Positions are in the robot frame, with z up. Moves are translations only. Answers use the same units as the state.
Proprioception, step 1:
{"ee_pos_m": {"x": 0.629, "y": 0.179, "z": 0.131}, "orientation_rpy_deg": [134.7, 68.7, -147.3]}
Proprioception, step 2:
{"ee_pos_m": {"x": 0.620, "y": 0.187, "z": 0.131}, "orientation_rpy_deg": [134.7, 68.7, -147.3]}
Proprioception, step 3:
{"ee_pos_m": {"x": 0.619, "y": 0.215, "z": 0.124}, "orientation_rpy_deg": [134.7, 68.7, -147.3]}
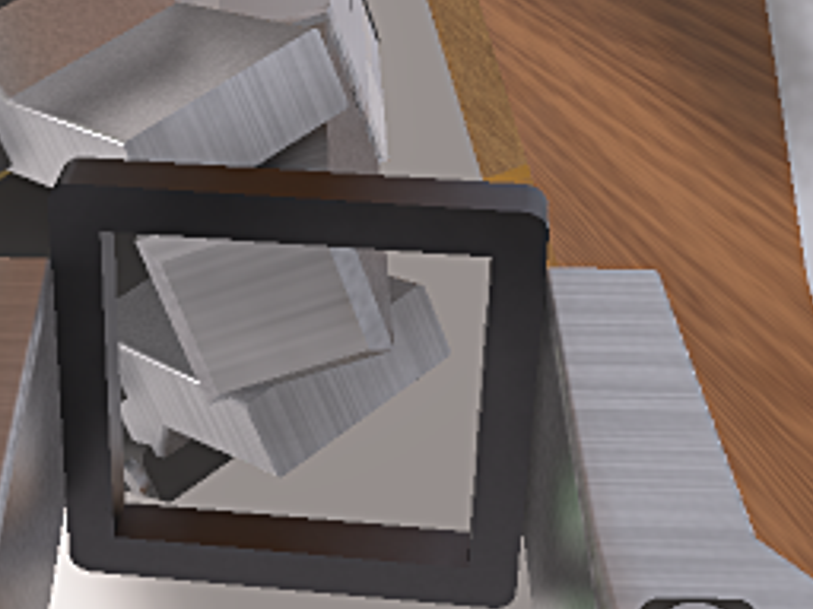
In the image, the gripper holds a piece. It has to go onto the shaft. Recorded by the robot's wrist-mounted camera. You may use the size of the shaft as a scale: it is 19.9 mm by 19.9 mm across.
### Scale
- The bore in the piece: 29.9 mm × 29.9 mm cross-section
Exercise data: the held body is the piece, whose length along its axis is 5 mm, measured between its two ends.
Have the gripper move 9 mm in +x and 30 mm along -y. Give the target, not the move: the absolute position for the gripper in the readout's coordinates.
{"x": 0.628, "y": 0.185, "z": 0.124}
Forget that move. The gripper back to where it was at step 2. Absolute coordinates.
{"x": 0.620, "y": 0.187, "z": 0.131}
